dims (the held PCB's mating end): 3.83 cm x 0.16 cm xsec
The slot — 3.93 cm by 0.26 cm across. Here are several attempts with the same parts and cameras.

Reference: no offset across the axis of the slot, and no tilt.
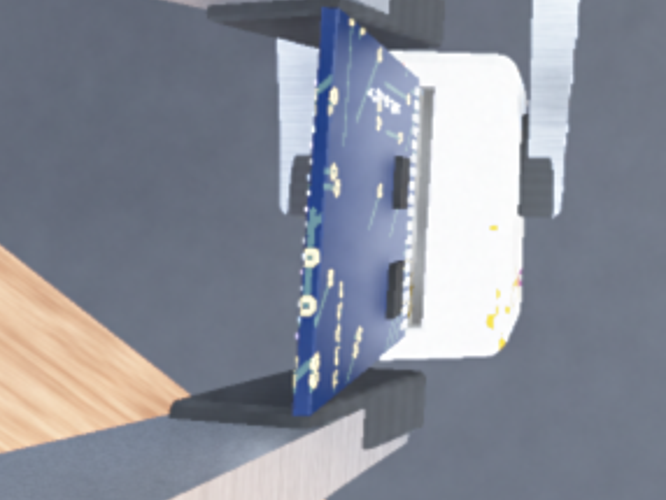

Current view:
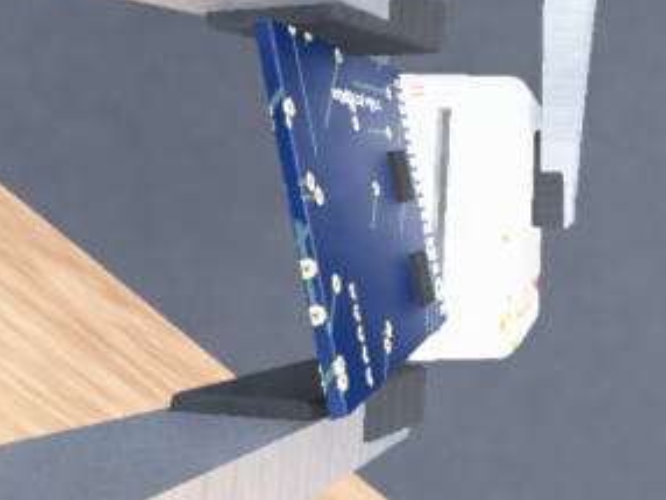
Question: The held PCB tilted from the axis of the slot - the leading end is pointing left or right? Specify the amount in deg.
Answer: 0°
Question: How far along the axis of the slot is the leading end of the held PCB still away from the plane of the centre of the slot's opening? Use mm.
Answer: Can't tell exactly from nearly end-on: roughly 8 to 24 mm. A side view would settle it.

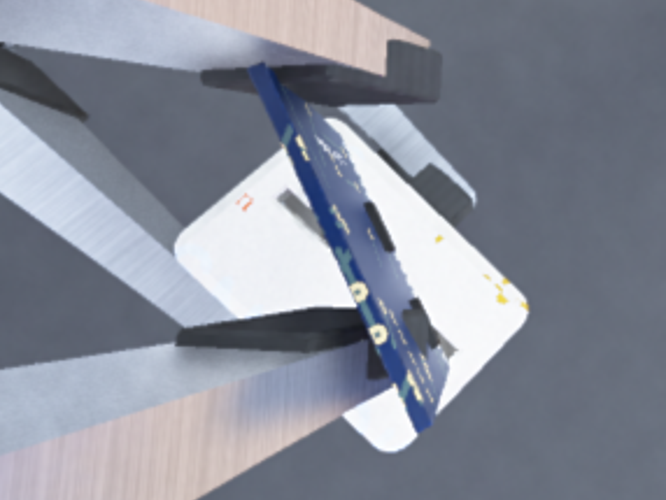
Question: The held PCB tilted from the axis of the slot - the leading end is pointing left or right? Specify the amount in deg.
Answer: 0°
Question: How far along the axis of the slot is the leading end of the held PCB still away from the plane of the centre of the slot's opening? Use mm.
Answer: Can't tell exactly from nearly end-on: roughly 4 to 20 mm. A side view would settle it.

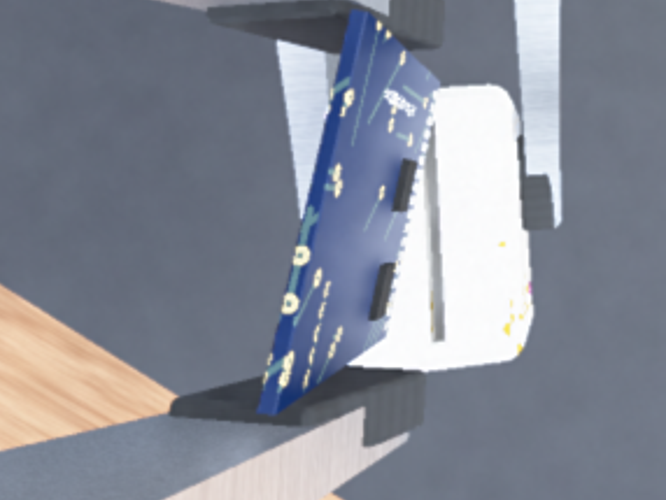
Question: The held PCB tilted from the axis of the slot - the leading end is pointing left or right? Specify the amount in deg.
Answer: 0°
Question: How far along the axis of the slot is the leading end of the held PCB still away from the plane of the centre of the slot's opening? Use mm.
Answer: Can't tell exactly from nearly end-on: roughly 9 to 26 mm. A side view would settle it.

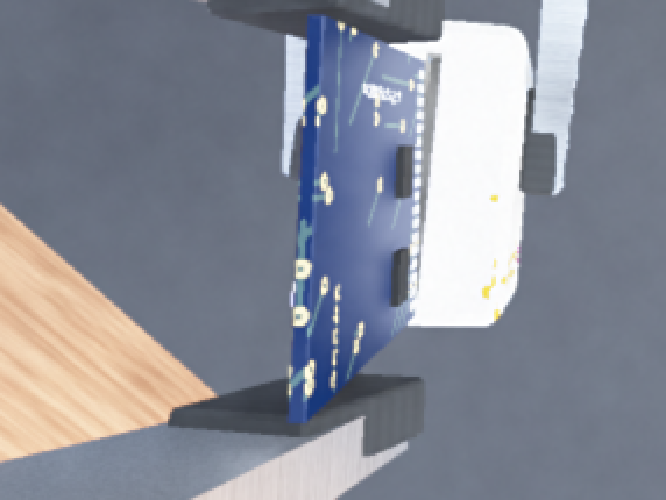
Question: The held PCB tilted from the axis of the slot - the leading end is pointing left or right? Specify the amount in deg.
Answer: Right, 2°
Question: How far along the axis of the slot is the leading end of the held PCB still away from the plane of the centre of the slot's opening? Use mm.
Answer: Can't tell exactly from nearly end-on: roughly 0 to 11 mm. A side view would settle it.
